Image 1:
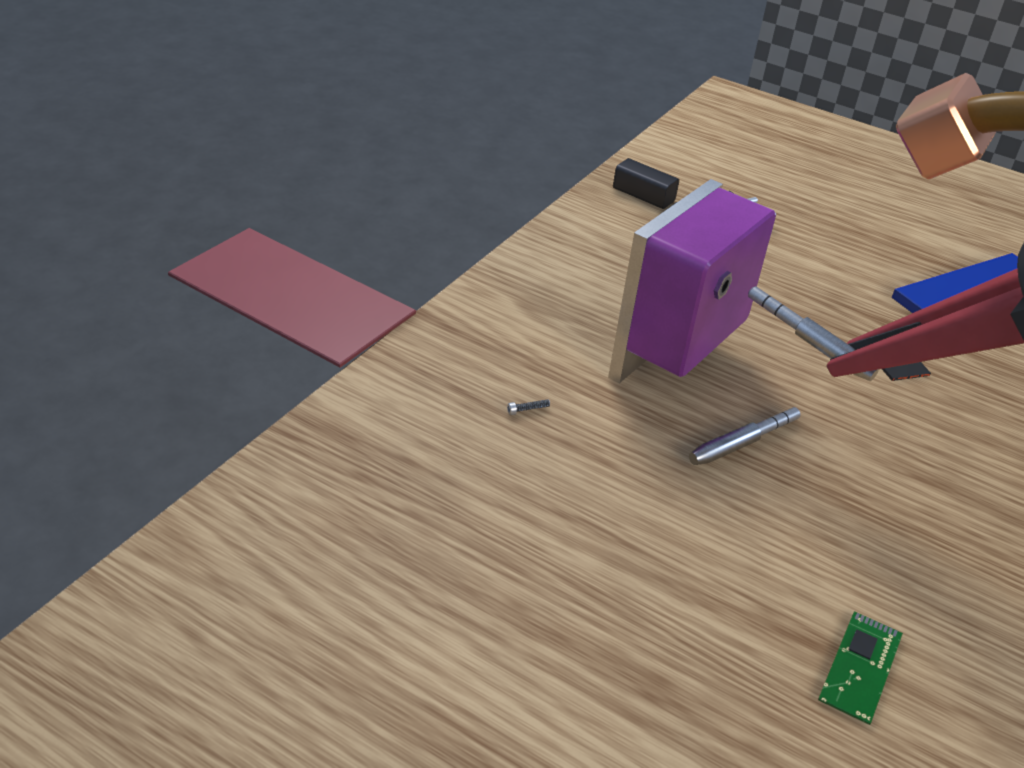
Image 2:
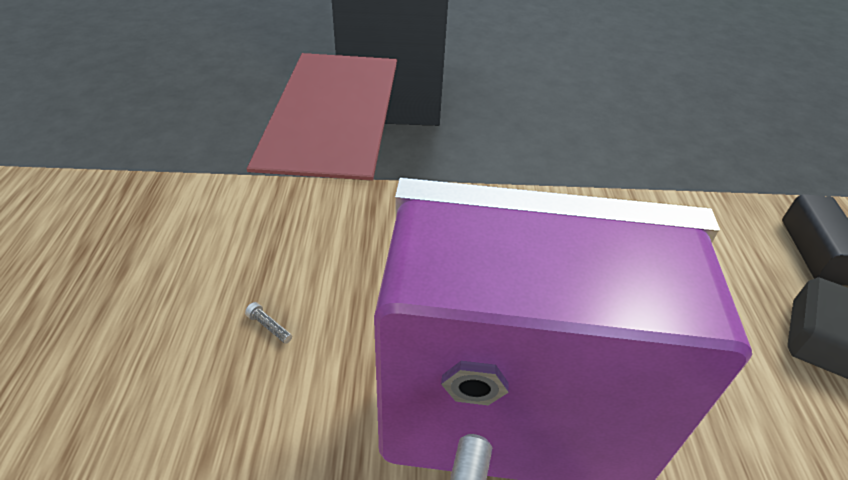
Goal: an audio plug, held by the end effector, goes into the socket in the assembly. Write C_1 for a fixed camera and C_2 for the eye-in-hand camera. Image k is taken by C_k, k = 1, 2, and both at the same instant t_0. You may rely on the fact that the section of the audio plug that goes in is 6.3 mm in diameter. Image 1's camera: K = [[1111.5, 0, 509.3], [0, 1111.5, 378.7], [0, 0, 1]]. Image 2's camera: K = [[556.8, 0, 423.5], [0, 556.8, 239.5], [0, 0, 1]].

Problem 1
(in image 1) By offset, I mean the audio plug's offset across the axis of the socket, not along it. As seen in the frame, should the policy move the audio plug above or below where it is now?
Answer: Below

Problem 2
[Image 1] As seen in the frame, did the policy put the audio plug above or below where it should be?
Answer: Above

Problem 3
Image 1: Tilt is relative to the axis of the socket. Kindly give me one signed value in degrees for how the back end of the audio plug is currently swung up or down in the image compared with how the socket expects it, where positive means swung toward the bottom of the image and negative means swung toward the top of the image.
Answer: +9°

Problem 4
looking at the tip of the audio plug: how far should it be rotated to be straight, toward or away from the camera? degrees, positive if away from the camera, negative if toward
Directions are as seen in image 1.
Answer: -4°

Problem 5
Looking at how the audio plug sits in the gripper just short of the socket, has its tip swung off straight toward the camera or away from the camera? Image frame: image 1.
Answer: Its tip has swung 4° away from the camera.

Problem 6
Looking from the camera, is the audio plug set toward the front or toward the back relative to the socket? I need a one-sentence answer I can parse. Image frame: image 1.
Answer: It is set toward the front.

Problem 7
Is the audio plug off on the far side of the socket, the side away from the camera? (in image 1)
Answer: No

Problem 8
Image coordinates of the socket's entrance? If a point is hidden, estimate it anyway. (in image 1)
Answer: [725, 286]

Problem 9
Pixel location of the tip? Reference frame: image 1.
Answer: [751, 290]

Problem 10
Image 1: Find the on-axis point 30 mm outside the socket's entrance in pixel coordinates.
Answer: [781, 312]

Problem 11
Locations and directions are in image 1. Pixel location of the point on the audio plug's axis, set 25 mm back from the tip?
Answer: [793, 319]

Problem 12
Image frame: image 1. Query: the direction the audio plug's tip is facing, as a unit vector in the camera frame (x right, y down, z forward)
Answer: [-0.68, -0.57, 0.46]

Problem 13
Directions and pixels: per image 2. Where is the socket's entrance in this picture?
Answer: [474, 388]

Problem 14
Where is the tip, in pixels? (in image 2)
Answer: [476, 439]

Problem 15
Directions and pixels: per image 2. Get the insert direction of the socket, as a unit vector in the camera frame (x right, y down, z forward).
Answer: [0.11, -0.69, 0.72]

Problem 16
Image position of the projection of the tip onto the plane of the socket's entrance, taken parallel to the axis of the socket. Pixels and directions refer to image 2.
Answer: [479, 380]

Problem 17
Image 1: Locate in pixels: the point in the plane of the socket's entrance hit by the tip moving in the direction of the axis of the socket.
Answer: [727, 280]
